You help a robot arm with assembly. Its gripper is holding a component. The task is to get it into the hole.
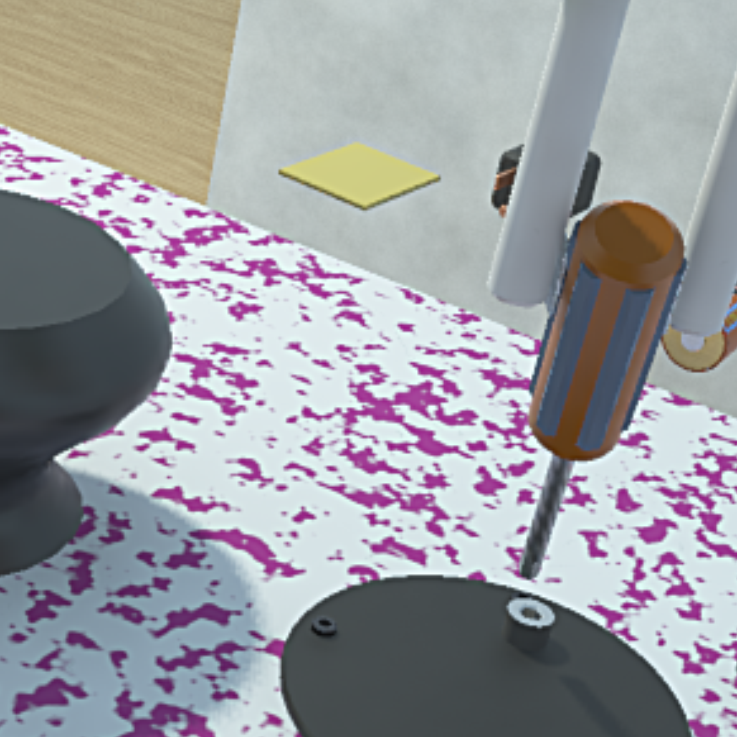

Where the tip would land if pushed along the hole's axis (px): (517, 613)
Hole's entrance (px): (531, 612)
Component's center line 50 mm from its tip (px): (558, 473)
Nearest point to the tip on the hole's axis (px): (541, 570)
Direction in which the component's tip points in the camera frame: [-0.07, 0.64, 0.76]

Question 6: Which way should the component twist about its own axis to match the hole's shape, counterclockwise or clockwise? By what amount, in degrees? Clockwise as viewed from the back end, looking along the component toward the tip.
Can't tell exactly from this view: somewhere between 21° clockwise and 30° counterclockwise. I'd look again from closer, or from another side.
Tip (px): (528, 571)

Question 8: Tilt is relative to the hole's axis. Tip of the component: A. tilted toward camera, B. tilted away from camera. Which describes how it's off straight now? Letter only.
B

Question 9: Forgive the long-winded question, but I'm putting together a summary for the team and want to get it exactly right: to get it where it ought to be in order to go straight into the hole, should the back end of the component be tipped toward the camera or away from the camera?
Away
